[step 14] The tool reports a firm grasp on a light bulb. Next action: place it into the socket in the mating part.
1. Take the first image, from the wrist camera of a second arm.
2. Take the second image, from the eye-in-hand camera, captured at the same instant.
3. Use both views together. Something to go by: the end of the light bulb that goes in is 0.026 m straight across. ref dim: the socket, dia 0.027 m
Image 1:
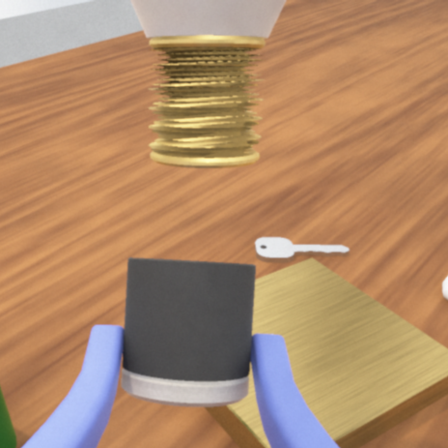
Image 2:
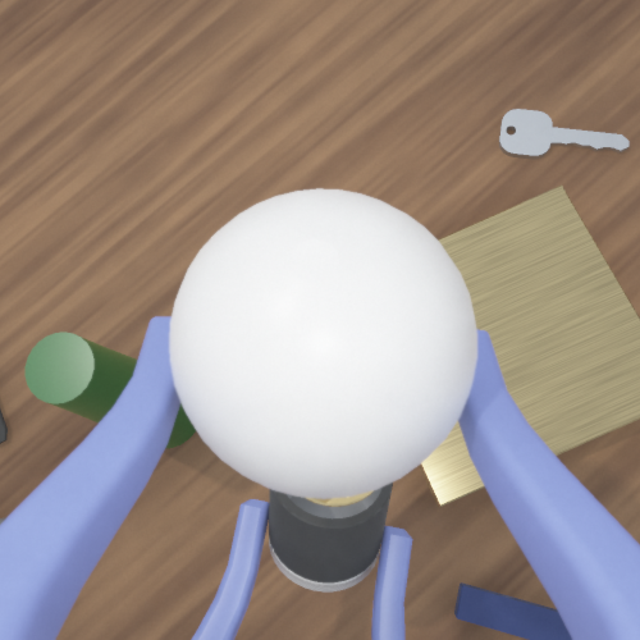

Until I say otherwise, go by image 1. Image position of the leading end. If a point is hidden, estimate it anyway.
(204, 160)
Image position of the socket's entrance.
(191, 261)
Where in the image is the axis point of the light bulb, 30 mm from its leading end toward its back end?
(207, 17)
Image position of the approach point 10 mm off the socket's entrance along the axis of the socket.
(194, 221)
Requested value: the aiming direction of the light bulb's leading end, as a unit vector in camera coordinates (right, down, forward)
[0.00, 0.94, 0.34]
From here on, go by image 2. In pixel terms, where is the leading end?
(335, 452)
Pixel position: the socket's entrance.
(331, 472)
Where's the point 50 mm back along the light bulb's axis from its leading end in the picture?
(324, 358)
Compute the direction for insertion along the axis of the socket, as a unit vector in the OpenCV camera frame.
[-0.03, 0.76, 0.65]
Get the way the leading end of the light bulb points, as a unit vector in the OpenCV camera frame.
[0.08, 0.53, 0.85]
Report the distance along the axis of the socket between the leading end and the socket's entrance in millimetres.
23.3 mm
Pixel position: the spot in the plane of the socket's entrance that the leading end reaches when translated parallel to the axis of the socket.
(328, 509)
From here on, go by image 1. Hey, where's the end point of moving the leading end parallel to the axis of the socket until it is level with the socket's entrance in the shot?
(198, 261)
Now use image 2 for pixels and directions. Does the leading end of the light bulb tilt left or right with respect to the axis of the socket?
Right
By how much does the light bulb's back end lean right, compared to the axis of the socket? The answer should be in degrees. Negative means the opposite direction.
-4.2
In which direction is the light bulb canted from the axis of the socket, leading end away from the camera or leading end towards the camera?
Away
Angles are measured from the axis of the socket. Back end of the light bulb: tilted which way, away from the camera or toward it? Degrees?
Toward the camera, 18.2°
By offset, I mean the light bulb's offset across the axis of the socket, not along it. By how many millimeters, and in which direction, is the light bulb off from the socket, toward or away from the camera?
11.1 mm toward the camera
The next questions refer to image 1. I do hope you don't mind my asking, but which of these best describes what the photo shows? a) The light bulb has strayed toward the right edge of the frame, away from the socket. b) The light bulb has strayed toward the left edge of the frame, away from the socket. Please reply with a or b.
a
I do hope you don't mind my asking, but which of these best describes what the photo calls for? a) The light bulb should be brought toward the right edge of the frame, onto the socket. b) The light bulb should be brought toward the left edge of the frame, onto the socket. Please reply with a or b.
b
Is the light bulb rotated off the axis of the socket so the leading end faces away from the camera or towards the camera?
Away
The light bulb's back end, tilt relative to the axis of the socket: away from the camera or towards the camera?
Towards
